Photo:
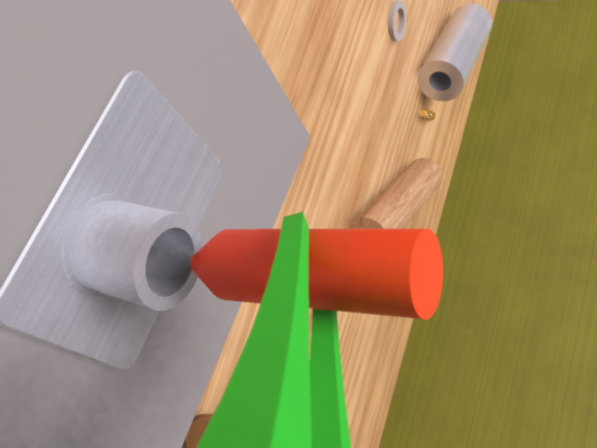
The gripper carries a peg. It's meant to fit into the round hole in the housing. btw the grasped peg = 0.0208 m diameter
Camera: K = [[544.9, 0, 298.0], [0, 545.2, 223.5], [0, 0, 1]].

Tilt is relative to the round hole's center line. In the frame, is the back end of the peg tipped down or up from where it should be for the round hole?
up

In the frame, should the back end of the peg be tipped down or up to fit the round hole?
down

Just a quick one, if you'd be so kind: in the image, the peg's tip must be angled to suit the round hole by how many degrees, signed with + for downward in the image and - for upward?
-8°

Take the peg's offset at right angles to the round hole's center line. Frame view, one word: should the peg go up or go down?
down

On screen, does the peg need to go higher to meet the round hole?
No

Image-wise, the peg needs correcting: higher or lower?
Lower

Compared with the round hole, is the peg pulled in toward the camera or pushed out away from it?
Pushed out

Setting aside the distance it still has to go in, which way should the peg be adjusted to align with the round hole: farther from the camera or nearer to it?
Nearer

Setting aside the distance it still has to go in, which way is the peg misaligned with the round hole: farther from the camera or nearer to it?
Farther

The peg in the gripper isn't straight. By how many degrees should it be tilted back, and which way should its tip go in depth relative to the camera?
7°, tip toward the camera

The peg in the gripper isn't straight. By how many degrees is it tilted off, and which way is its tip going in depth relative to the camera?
7°, tip away from the camera
